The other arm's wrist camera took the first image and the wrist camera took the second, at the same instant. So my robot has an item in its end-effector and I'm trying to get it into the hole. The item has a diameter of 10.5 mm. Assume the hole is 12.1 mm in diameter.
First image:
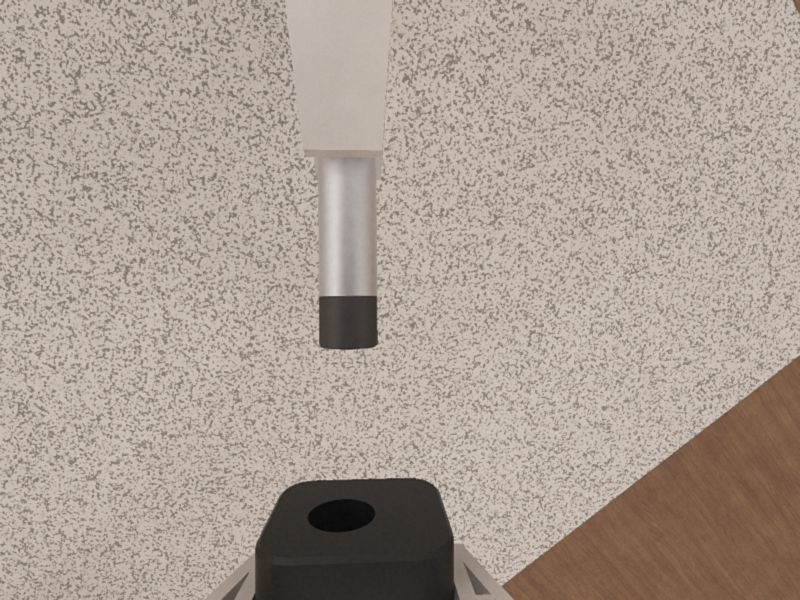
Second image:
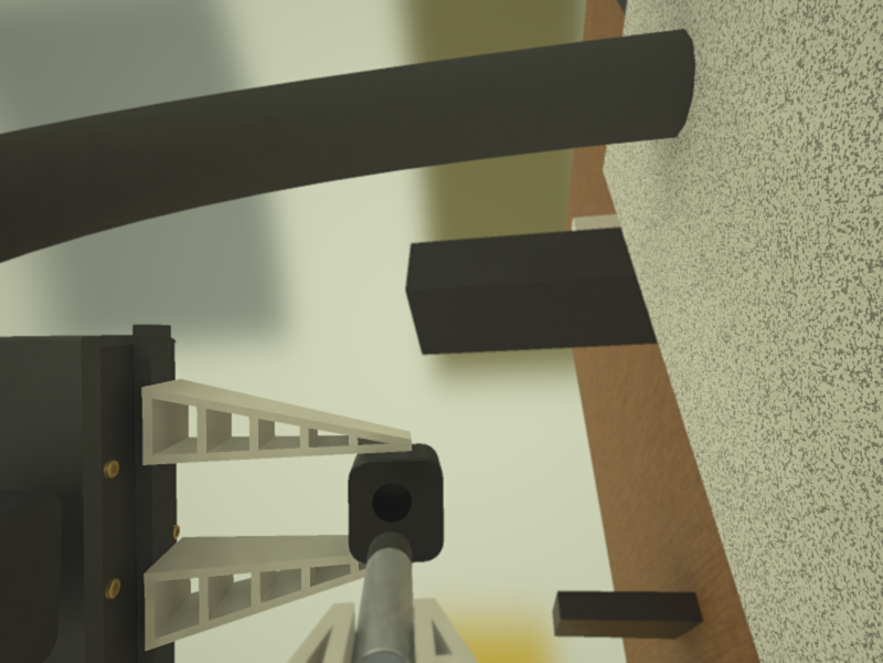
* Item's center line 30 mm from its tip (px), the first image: (347, 180)
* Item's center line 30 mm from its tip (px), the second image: (385, 627)
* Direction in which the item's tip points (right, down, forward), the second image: [-0.08, 0.00, 1.00]
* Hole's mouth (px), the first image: (341, 514)
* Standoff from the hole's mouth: 0.0302 m

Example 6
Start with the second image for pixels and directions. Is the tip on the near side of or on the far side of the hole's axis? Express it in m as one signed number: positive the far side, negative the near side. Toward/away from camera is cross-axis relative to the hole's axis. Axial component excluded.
+0.0014

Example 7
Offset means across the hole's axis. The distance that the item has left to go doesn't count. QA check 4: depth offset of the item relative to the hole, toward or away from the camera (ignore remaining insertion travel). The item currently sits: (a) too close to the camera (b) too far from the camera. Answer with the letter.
b
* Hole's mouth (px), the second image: (392, 502)
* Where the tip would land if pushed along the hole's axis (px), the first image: (350, 513)
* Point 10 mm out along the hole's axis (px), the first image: (341, 459)

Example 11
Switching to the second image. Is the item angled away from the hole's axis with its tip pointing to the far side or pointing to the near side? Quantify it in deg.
0 degrees

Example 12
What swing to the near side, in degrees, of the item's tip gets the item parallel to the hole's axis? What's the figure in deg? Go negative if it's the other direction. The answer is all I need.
0
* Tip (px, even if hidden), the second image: (390, 552)
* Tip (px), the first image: (348, 347)
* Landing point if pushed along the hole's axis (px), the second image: (392, 507)

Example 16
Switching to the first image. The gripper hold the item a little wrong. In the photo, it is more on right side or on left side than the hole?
Right side

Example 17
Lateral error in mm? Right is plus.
1.5 mm
